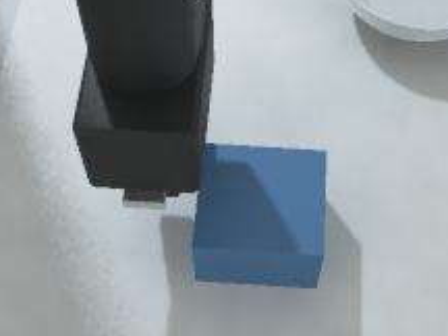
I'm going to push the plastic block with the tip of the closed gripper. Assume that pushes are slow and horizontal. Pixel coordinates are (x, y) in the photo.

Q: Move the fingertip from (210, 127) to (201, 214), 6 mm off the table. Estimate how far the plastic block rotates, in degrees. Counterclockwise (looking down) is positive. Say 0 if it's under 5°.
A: 38
